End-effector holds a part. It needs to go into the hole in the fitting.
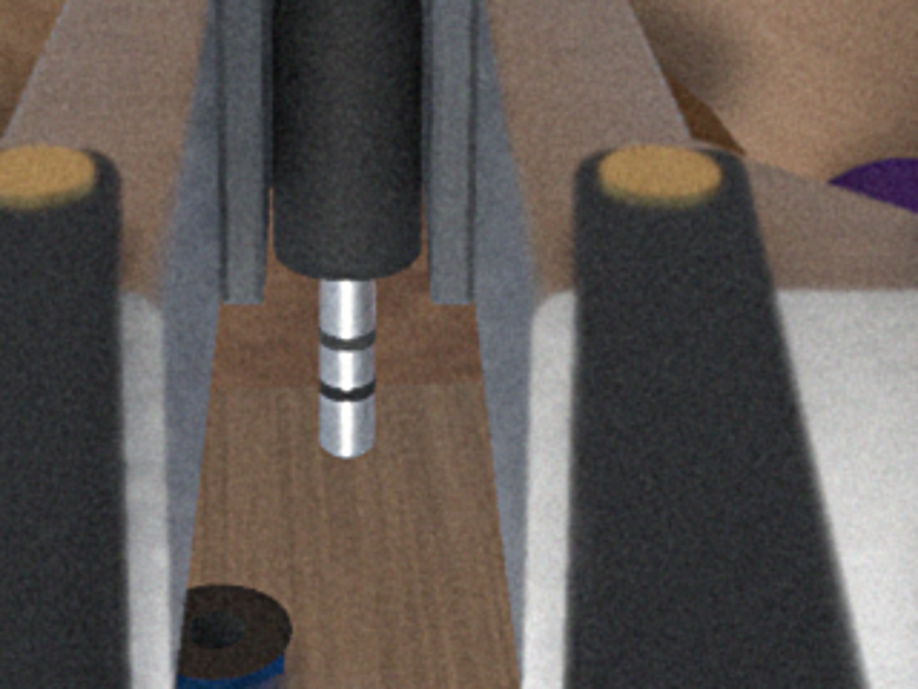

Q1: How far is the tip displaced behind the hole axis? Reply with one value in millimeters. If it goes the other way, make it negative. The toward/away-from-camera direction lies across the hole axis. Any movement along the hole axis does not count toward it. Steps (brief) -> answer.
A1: Tip at (347, 447), hole at (216, 630)
Gap along the axis ≈ 10.1 mm
Pushed straight in, it lands at (347, 586)
Its miss has a component of 41.9 px away from the viewer
Scale that way ≈ 9.61 px/mm
Offset = 41.9 / 9.61 = 4.4 mm
Final answer: 4.4
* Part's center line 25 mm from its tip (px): (347, 82)
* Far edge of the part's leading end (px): (346, 436)
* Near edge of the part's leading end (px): (347, 457)
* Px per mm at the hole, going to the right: 15.9
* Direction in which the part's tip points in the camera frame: [0.00, 0.97, 0.26]
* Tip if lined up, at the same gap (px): (213, 488)
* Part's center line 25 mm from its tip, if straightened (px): (347, 82)
